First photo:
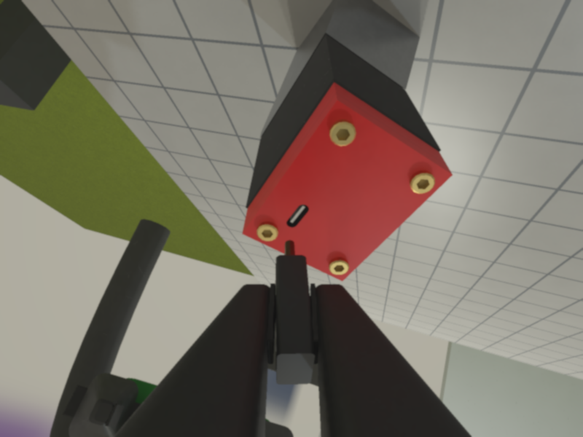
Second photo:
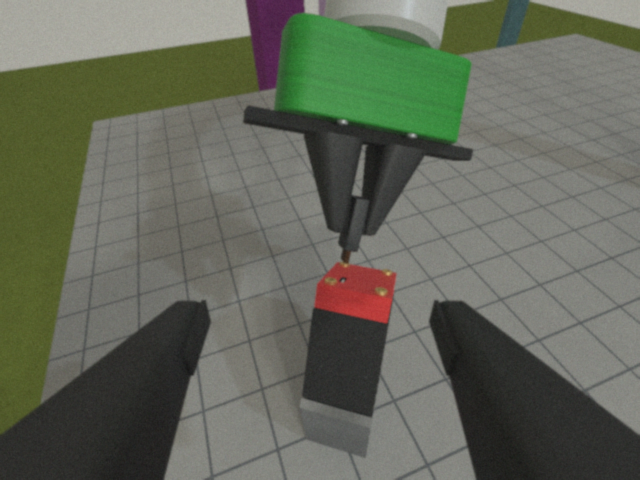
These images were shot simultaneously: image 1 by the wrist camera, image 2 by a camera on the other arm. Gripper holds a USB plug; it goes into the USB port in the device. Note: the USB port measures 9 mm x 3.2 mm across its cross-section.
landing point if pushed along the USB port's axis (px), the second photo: x=341, y=281
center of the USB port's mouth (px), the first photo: x=297, y=216
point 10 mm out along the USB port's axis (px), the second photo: x=345, y=261
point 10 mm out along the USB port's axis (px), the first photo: x=296, y=239
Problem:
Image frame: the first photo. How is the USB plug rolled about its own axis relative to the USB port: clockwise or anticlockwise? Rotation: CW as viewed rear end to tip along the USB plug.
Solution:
anticlockwise
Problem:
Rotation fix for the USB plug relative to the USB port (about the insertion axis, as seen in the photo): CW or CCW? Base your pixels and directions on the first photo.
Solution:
CW
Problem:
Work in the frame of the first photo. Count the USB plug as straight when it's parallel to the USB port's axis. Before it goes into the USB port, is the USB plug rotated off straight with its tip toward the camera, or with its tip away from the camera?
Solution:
It's rotated with its tip toward the camera.
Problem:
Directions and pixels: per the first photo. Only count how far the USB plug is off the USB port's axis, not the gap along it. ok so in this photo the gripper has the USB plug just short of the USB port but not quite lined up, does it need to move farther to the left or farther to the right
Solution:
farther to the right
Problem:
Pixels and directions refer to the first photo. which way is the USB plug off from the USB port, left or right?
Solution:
left
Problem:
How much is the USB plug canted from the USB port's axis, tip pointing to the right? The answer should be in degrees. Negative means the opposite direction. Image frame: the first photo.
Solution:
-4
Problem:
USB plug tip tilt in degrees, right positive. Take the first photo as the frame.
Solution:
-4
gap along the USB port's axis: 11 mm
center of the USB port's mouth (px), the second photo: x=342, y=279
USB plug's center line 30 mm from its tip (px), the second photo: x=357, y=203
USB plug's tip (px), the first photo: x=289, y=250
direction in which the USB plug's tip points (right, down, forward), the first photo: [-0.04, -0.65, 0.75]
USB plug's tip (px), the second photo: x=344, y=261
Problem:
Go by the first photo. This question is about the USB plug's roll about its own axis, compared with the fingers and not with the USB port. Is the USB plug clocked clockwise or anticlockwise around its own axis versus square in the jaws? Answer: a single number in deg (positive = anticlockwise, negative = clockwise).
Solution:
-3
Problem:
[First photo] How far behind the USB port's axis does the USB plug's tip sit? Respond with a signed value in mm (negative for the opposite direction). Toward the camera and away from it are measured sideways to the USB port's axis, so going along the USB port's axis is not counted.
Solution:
3
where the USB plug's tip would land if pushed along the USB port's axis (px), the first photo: x=290, y=224
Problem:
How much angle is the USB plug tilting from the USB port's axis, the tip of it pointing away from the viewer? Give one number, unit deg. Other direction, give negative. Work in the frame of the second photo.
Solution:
1
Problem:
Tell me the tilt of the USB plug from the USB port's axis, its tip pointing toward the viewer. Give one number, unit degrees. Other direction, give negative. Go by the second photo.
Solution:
-1
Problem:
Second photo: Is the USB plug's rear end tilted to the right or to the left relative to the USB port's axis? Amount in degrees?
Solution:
right, 5°
